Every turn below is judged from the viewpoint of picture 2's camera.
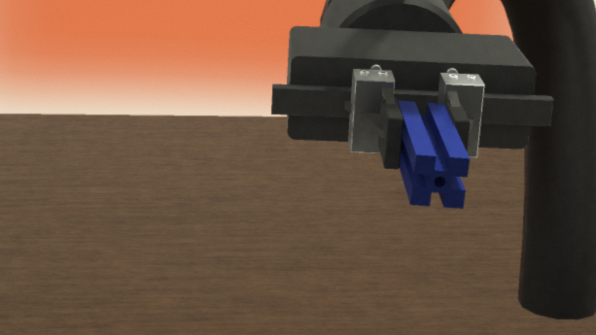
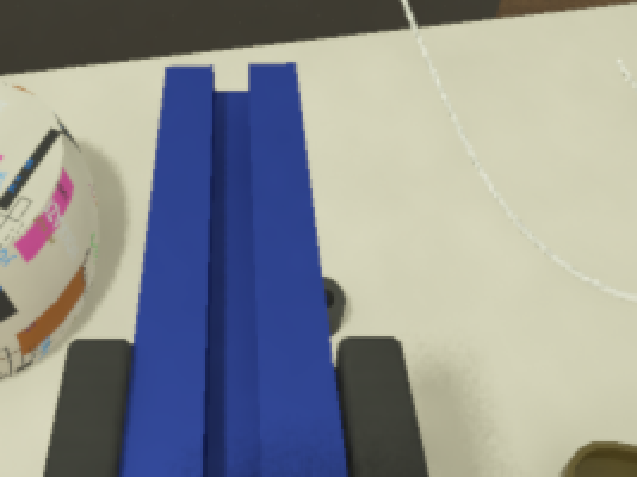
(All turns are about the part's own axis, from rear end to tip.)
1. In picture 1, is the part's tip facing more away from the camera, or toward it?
toward
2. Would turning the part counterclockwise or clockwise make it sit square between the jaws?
clockwise
